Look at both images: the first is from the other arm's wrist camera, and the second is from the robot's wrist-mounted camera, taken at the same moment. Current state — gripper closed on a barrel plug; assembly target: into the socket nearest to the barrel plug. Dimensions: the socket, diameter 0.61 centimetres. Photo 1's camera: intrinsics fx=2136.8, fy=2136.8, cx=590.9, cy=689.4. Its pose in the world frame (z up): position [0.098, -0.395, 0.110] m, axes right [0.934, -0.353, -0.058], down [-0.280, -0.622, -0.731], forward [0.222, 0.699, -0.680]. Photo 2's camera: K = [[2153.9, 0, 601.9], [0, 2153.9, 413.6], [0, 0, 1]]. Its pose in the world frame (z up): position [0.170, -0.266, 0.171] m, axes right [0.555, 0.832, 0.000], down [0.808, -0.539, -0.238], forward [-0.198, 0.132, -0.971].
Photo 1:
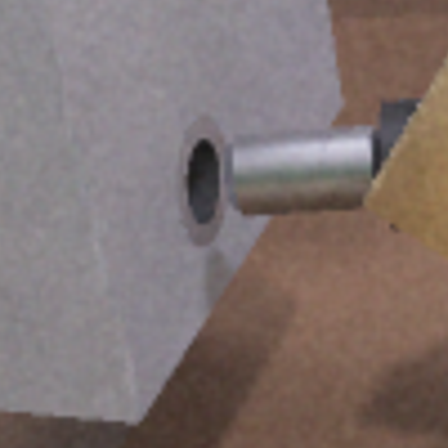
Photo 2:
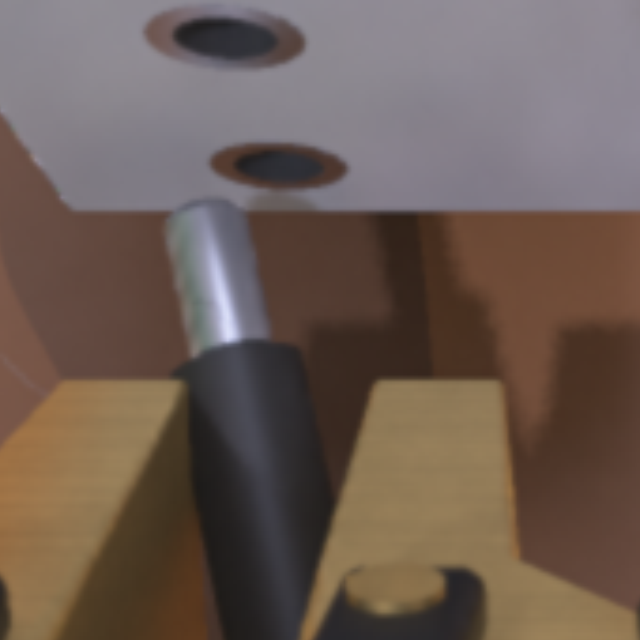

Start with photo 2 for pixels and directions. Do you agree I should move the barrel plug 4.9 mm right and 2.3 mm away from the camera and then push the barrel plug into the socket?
Not yet. Tilt the barrel plug's tail end 13.6 deg left and 3.0 deg away from the camera, pivoting on its leading end. Then make that move, and guide it straight in.
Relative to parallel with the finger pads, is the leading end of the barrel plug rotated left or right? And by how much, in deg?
Left, 13.9 deg
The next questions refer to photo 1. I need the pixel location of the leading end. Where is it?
(229, 176)
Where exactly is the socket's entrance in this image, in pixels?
(203, 181)
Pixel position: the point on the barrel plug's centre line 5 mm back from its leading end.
(301, 171)
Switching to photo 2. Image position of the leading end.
(202, 209)
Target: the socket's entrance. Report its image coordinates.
(278, 166)
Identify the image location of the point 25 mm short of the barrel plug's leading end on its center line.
(280, 574)
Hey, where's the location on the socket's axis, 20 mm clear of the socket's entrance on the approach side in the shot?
(268, 455)
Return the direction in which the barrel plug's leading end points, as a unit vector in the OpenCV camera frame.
[-0.24, -0.94, 0.24]
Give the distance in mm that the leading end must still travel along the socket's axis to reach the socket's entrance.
4.2 mm
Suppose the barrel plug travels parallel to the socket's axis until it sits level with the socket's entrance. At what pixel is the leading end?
(205, 149)
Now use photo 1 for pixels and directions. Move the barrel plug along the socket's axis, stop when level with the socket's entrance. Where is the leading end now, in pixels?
(172, 172)
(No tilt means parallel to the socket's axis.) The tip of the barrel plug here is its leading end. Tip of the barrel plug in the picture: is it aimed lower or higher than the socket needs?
lower
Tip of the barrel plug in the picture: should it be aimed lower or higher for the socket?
higher
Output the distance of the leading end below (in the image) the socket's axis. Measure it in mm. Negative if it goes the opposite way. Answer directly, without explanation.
-0.4
